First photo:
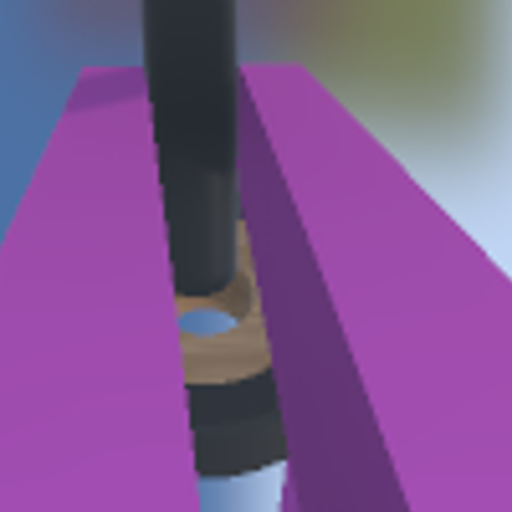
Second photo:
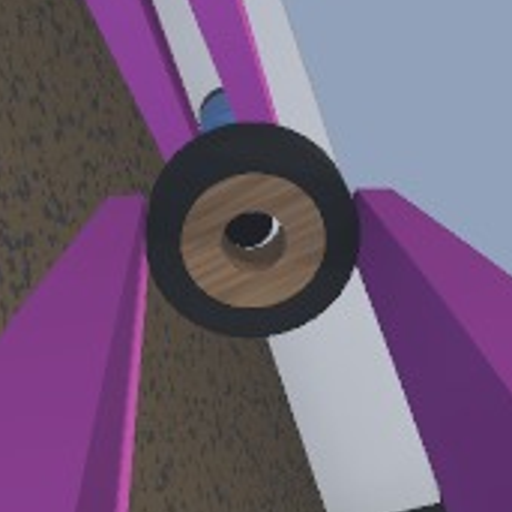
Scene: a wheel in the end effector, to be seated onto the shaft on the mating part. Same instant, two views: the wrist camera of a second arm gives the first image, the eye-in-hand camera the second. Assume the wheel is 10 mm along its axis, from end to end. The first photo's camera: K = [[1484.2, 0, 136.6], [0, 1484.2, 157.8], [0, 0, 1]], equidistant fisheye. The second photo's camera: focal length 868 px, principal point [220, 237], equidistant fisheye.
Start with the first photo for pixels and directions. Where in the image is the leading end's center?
[205, 295]

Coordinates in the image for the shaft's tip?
[196, 265]

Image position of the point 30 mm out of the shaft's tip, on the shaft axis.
[200, 419]

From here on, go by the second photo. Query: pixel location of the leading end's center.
[249, 219]

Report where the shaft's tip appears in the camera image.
[247, 223]

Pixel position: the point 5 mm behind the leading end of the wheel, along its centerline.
[251, 230]

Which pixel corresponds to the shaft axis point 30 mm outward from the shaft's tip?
[261, 297]

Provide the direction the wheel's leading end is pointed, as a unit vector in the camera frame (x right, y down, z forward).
[-0.03, -0.38, 0.92]

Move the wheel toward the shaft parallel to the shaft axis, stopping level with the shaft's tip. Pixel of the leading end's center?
[248, 213]

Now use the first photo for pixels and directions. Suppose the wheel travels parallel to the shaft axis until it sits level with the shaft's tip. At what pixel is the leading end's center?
[204, 277]

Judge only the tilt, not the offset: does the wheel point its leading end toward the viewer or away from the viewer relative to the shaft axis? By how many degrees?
toward, 2°

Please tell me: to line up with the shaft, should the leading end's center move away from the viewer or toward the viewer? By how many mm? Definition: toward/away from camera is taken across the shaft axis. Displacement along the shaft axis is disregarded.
away, 2 mm

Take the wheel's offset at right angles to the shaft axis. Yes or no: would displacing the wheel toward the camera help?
No

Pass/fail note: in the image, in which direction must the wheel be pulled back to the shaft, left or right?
Left
